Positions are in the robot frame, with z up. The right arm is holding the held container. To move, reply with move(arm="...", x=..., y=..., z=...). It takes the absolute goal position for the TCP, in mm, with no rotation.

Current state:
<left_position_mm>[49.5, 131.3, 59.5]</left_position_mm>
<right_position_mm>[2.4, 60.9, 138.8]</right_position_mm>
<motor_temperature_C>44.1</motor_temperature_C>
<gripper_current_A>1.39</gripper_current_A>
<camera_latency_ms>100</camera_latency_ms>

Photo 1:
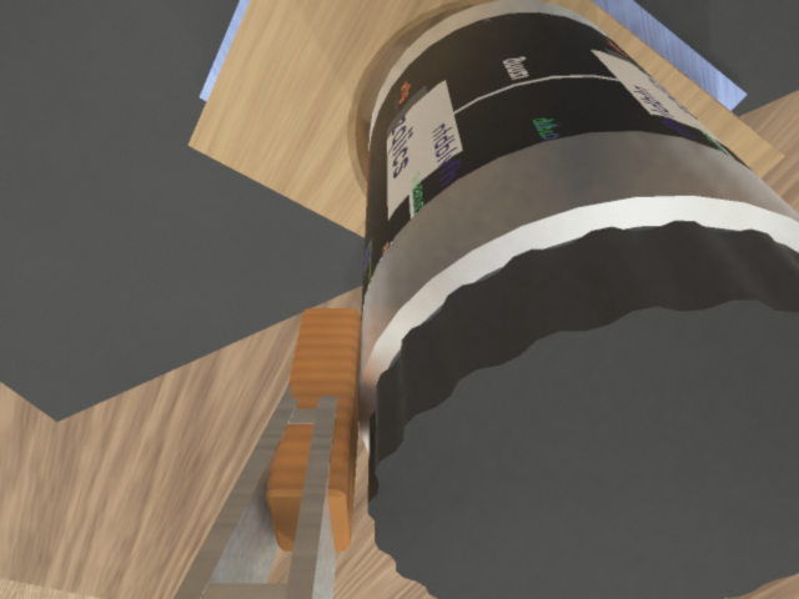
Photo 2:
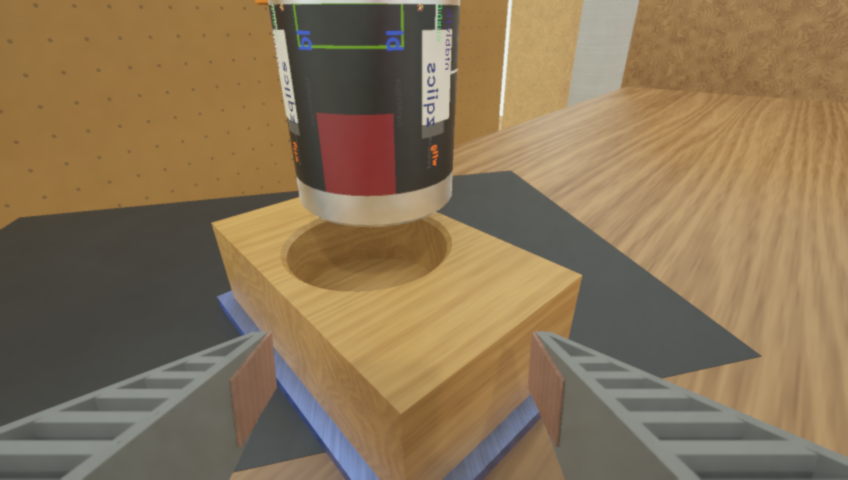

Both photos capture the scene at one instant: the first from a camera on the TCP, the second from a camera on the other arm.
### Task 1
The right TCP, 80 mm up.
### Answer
move(arm="right", x=2.4, y=60.9, z=218.8)

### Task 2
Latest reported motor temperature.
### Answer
44.1 C
